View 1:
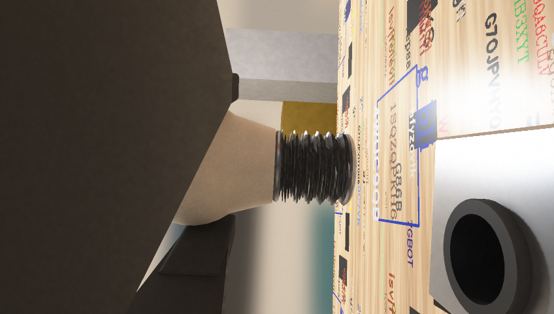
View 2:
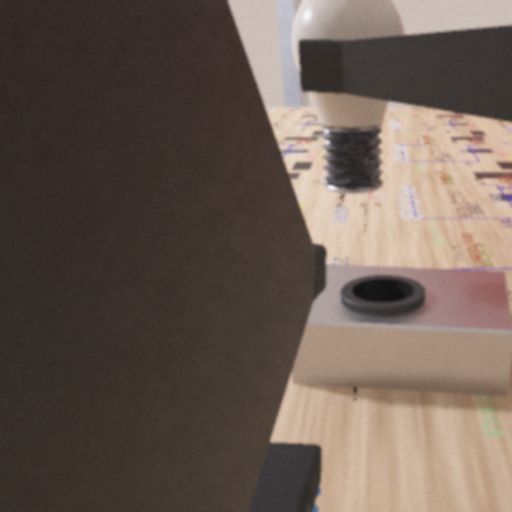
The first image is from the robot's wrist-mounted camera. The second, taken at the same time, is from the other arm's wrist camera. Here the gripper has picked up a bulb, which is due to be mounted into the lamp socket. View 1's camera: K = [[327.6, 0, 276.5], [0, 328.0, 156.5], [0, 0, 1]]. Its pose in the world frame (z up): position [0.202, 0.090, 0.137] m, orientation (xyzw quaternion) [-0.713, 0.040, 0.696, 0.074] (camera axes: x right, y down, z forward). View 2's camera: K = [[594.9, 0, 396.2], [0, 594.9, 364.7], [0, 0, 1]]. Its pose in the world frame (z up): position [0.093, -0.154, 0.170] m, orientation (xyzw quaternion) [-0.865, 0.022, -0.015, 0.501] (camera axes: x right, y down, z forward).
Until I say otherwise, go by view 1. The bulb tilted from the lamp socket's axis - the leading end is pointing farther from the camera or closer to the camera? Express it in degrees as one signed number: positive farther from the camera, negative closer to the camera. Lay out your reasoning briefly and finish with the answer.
If it were straight, the bulb would be seen about 77° from end-on
It's seen about 77° from end-on
Its back end leans 77 - 77 = 0°
Answer: 0
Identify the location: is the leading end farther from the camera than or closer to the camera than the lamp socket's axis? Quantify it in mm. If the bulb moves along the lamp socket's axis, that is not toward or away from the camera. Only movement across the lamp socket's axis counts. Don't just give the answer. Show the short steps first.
View 1: leading end at (347, 169), lamp socket at (473, 257)
View 2: leading end at (353, 187), lamp socket at (383, 290)
Let g be the gap along the axis, d the offset away from view 1's camera, and s the offset downward in view 1
s ≈ -26.7 mm
In view 1 it looks 35.4 mm out along the axis: 0.85 g + 0.52 d + 0.07 s = 35.4
In view 2 it looks -12.3 mm across the axis (right is positive): -1.0 d + 0.01 s = -12.3
Solving: g = 36.5 mm, d = 12.0 mm
Answer: 12.0 mm farther
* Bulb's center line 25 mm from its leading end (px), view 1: (276, 165)
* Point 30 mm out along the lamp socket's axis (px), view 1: (376, 253)
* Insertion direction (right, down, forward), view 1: [1.00, 0.05, 0.02]
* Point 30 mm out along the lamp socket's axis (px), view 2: (382, 219)
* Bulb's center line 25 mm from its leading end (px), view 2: (351, 125)
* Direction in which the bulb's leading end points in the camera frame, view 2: [0.00, 0.87, 0.50]
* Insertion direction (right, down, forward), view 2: [0.00, 0.87, 0.50]
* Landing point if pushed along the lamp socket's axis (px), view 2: (356, 267)
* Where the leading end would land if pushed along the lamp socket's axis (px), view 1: (449, 174)
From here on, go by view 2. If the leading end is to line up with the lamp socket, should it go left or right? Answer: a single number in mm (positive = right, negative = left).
11.6
